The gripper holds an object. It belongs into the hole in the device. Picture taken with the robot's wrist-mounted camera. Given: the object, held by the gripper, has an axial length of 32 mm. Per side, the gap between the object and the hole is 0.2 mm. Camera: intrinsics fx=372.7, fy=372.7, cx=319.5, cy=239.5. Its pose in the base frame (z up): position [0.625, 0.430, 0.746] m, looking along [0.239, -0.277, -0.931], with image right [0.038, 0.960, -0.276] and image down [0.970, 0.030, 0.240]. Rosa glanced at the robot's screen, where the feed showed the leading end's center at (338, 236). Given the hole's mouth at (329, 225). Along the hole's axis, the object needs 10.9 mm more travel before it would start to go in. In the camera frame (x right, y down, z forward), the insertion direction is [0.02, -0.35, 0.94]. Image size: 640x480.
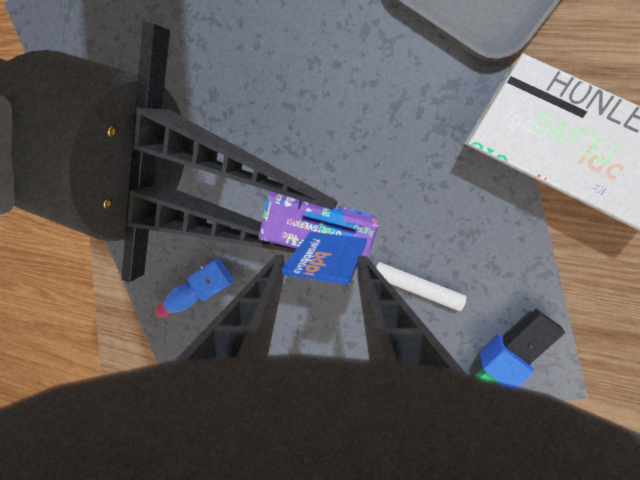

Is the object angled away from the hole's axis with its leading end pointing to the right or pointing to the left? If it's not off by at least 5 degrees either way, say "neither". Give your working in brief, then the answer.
Leading end at (338, 236)
30 mm back along its center line: (316, 274)
If it were straight, that would be at (340, 267)
The difference has a component of 24.8 px to the left
At about 2.96 px/mm, that's 24.8 / 2.96 = 8.4 mm
Its rear end leans asin(8.4 / 30) = 16° that way, so its leading end points to the right
Answer: Right
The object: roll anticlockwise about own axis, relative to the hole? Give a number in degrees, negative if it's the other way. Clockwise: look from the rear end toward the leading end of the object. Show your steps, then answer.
Across its leading end, its midline runs from (310, 233) to (367, 240)
Matched to the hole, that would run from (311, 227) to (365, 246)
So it's rolled about 14° anticlockwise
Answer: 14
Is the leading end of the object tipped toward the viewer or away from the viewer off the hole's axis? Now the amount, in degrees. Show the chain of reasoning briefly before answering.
Leading end at (338, 236)
30 mm back along its center line: (316, 274)
If it were straight, that would be at (340, 267)
The difference has a component of 7.5 px away from the viewer
At about 2.69 px/mm, that's 7.5 / 2.69 = 2.8 mm
Its rear end leans asin(2.8 / 30) = 5° that way, so its leading end points toward the viewer
Answer: Toward, 5 degrees
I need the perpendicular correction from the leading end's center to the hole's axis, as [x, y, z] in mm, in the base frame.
[-1.4, -3.4, 1.1]
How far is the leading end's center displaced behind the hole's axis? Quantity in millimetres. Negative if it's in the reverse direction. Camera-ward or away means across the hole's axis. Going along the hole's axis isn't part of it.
1.4
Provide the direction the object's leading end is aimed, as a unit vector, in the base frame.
[-0.21, 0.03, -0.98]
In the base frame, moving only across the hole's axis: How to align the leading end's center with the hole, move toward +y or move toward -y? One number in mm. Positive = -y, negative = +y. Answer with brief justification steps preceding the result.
Move to the right ≈ -3.5 mm, along [-0.02, 0.97, -0.25]
Move away from the viewer ≈ -1.4 mm, along [0.99, -0.01, -0.12]
y: -3.5 × 0.97 + -1.4 × -0.01 = -3.4 mm
Answer: 3.4
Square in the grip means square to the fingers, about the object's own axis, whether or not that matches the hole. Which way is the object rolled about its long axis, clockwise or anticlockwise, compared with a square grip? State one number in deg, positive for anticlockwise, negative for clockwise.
1
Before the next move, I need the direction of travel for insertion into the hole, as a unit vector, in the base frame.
[-0.11, -0.25, -0.96]
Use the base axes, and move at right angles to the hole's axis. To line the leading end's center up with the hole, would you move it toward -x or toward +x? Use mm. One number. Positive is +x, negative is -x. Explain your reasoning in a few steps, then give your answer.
Move to the right ≈ -3.5 mm, along [-0.02, 0.97, -0.25]
Move away from the viewer ≈ -1.4 mm, along [0.99, -0.01, -0.12]
x: -3.5 × -0.02 + -1.4 × 0.99 = -1.3 mm
Answer: -1.3
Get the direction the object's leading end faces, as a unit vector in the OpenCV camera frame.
[0.29, -0.44, 0.85]
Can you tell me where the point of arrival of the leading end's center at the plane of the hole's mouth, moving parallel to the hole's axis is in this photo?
(337, 228)
